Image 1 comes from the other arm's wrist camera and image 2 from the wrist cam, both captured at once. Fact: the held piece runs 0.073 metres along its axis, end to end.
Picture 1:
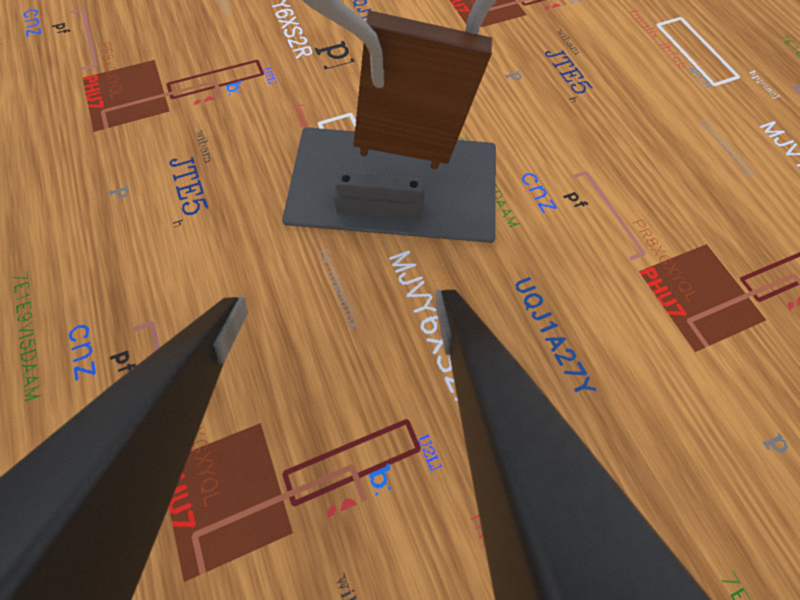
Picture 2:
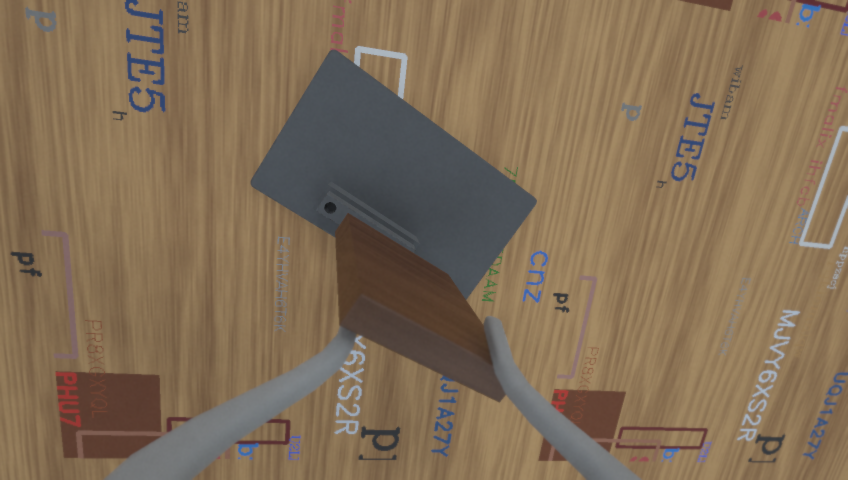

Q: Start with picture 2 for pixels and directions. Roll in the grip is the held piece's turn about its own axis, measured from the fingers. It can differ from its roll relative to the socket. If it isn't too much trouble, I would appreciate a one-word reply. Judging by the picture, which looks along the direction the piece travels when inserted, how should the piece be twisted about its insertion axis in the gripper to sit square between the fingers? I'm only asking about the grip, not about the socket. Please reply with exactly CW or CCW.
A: CCW
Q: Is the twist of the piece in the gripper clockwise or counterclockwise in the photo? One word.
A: clockwise
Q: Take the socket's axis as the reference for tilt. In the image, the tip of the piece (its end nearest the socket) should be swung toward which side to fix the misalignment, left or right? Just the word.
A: right
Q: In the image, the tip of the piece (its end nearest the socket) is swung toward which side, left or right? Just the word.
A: left
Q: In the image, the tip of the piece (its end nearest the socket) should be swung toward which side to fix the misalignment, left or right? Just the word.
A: right
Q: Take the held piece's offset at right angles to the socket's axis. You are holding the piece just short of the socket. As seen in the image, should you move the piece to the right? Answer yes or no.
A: No
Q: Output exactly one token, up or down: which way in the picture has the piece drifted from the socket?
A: down
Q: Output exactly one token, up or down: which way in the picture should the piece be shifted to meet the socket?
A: up
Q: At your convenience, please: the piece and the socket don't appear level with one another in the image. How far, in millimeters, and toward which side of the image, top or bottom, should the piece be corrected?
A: Toward the top, 3 mm
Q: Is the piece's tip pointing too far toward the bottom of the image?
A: No
